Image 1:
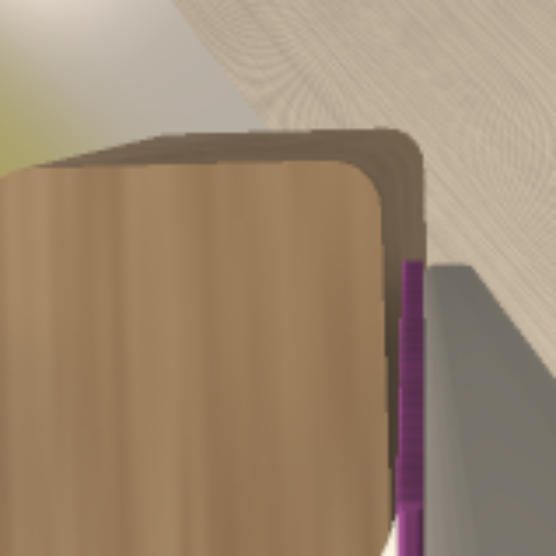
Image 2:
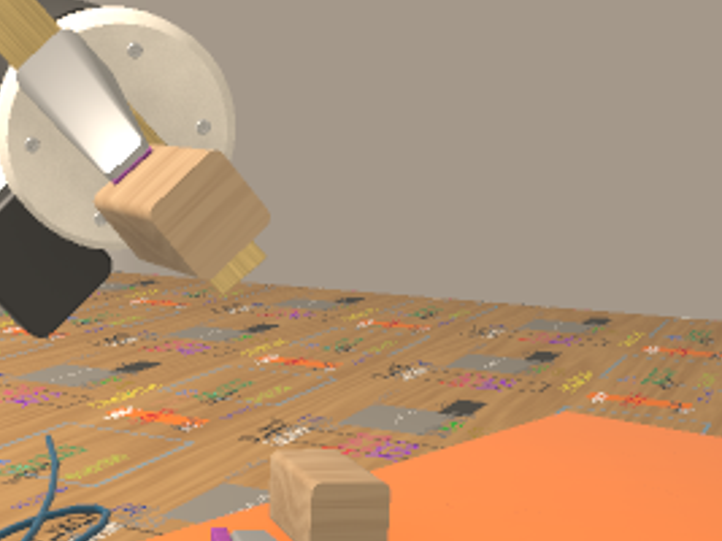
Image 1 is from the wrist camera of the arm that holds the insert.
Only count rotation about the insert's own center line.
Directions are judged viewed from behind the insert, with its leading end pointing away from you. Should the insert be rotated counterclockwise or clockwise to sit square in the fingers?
Clockwise
